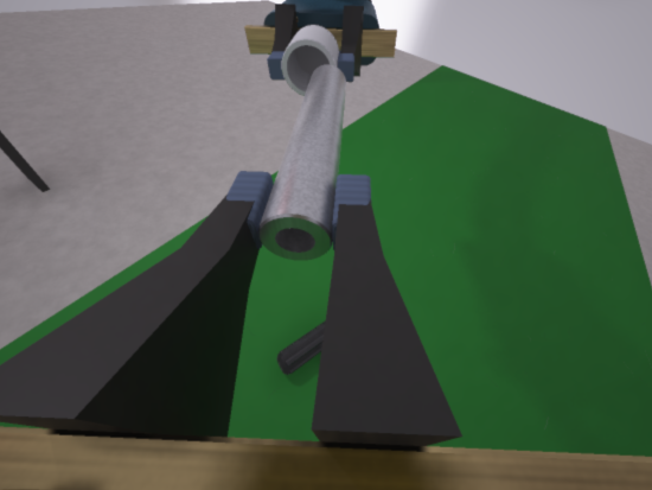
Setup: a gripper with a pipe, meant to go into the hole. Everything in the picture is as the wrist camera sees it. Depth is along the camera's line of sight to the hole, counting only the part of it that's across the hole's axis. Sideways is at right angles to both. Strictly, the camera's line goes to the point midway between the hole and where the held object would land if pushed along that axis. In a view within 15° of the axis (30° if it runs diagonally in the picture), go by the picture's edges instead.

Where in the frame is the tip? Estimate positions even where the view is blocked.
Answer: x=328, y=83
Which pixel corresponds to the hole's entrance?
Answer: x=308, y=70
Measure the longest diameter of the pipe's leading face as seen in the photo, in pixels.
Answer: 38 px
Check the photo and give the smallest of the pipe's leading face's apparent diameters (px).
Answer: 35 px
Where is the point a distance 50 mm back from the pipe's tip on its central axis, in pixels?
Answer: x=316, y=141
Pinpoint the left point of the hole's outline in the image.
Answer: x=287, y=61
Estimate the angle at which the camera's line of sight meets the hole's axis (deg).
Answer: 20 degrees
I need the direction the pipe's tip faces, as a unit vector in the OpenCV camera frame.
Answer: [0.03, -0.71, 0.70]
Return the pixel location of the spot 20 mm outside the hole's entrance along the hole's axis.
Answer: x=302, y=86
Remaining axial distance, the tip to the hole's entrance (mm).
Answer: 8.1 mm
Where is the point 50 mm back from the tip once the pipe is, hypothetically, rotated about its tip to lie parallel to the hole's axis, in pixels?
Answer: x=316, y=141
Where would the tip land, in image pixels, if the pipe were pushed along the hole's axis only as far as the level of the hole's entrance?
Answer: x=329, y=77
